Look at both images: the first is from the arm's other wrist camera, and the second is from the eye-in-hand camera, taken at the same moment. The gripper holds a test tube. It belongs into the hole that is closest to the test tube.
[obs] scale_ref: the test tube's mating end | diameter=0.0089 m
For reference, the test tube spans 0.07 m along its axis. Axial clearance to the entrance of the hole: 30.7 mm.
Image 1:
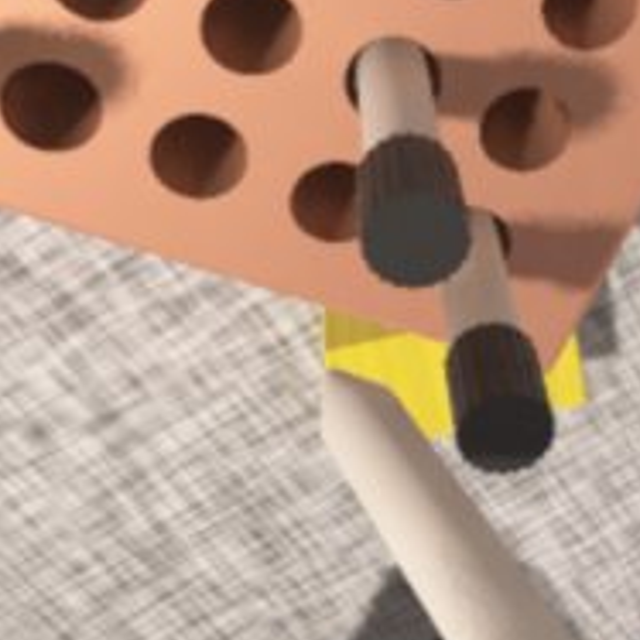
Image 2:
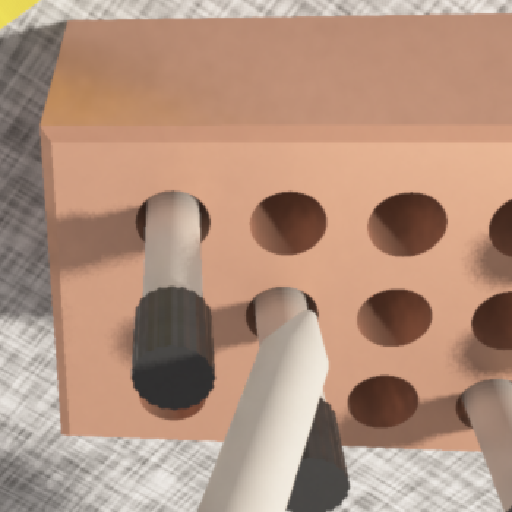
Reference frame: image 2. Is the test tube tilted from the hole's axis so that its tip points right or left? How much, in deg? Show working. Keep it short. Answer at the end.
Tip at (308, 315)
30 mm back along its center line: (246, 496)
If it were straight, that would be at (341, 486)
The difference has a component of 97.1 px left
At about 9.22 px/mm, that's 97.1 / 9.22 = 10.5 mm
Its rear end leans asin(10.5 / 30) = 20° that way, so its tip points right
Answer: Right, 20 degrees
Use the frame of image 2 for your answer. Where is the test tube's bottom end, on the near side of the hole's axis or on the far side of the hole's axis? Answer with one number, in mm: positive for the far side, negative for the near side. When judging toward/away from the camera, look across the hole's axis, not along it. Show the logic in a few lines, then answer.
Image 2: tip at (308, 315), hole at (288, 223)
Image 1: tip at (332, 376), hole at (337, 202)
Let g be the gap along the axis, d the offset away from image 2's camera, and s the offset to the right in image 2
s ≈ 0.3 mm
In image 2 it looks 12.6 mm out along the axis: 0.54 g + 0.84 d = 12.6
In image 1 it looks 19.1 mm out along the axis: 0.49 g - 0.85 d - 0.17 s = 19.1
Solving: g = 30.8 mm, d = -4.8 mm
Answer: -4.8
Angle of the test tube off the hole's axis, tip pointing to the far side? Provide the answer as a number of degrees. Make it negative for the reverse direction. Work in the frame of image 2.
-4
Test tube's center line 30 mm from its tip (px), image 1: (455, 560)
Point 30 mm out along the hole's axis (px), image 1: (341, 338)
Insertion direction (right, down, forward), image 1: [-0.13, -0.43, 0.89]
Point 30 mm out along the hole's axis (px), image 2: (310, 340)
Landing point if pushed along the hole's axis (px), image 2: (285, 199)
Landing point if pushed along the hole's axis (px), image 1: (328, 232)
